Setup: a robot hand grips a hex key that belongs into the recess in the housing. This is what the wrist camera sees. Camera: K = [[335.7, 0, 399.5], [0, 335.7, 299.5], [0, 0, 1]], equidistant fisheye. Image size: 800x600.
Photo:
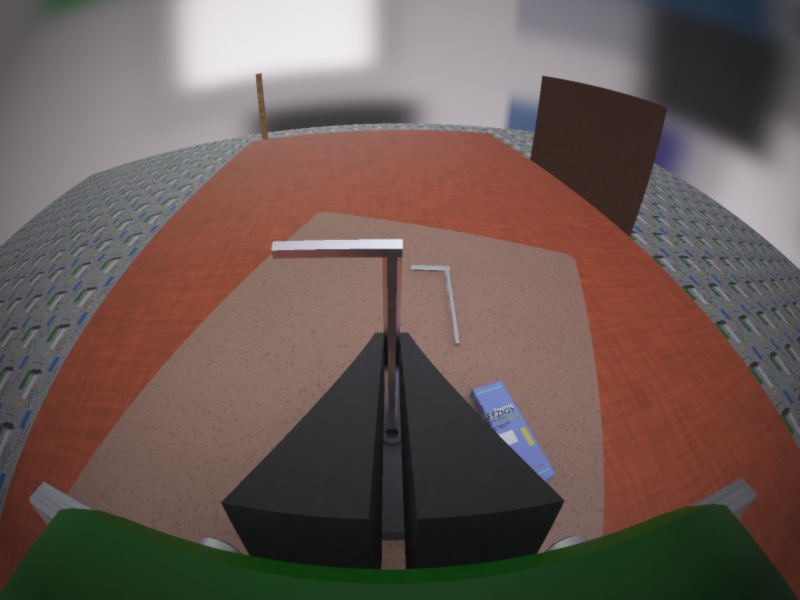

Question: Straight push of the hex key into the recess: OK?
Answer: Yes. It's lined up and straight, so slide it straight in.
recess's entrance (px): [392, 432]
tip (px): [391, 425]
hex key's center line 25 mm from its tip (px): [391, 392]
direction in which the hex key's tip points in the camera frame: [-0.02, 0.77, 0.64]
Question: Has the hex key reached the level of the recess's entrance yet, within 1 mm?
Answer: no
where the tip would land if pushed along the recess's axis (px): [391, 432]
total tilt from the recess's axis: 0 degrees
